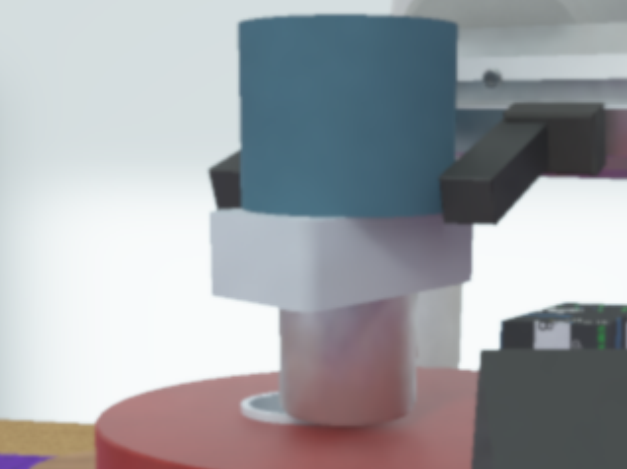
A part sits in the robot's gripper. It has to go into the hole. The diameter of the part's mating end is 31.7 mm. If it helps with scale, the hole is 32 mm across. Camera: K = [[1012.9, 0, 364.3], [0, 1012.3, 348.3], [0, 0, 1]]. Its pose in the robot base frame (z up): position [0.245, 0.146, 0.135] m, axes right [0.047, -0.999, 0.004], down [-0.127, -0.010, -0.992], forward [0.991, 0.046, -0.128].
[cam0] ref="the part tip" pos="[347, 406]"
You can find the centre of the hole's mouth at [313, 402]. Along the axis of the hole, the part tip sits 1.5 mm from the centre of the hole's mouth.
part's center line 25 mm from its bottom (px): [347, 301]
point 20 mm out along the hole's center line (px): [313, 321]
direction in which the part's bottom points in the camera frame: [-0.01, 0.98, 0.22]
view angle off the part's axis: 74°
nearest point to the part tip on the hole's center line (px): [313, 396]
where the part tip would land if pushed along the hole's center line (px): [347, 413]
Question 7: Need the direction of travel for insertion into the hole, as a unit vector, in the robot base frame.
[0.00, 0.00, -1.00]
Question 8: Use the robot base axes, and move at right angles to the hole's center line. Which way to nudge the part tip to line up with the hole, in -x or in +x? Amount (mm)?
Can't tell exactly from this view: somewhere between 6 mm +x and 17 mm +x. I'd look again from closer, or from another side.
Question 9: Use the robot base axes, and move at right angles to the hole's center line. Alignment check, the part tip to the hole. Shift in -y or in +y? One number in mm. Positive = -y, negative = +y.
-9
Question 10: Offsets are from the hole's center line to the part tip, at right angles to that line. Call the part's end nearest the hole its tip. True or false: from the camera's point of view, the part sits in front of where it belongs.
True
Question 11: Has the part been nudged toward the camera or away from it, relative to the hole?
Toward it
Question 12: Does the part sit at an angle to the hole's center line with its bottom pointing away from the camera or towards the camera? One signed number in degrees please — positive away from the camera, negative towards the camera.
5
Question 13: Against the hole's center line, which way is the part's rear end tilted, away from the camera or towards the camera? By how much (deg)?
5° towards
